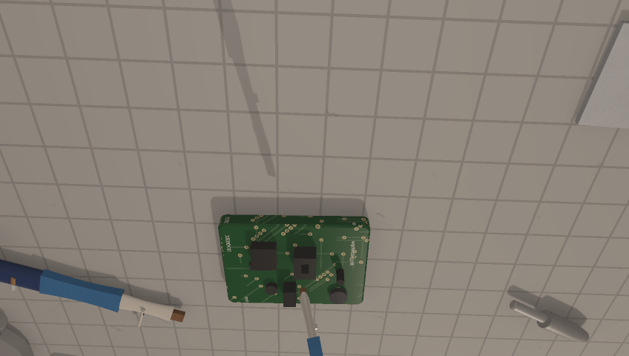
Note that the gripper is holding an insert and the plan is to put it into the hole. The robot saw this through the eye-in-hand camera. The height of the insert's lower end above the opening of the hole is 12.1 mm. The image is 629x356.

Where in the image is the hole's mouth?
(304, 269)
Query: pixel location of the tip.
(303, 292)
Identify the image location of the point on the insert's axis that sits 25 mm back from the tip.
(314, 346)
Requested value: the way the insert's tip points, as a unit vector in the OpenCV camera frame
[-0.15, -0.42, 0.89]
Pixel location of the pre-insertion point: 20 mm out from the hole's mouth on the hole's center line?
(303, 313)
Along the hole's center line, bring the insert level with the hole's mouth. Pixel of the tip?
(304, 267)
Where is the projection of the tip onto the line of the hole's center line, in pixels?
(304, 295)
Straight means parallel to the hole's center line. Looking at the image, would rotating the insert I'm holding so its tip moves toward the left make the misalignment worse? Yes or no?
Yes
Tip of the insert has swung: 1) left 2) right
1
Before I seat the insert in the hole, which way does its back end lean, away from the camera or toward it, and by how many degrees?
Toward the camera, by 10.1 degrees.
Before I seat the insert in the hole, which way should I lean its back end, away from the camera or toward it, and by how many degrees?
Away from the camera, by 10.1 degrees.
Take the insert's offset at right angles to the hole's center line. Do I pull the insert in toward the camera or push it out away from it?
Push it out away from the camera, 1.1 mm.
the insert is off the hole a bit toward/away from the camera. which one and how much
toward, 1.1 mm
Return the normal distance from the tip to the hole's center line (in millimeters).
1.1 mm
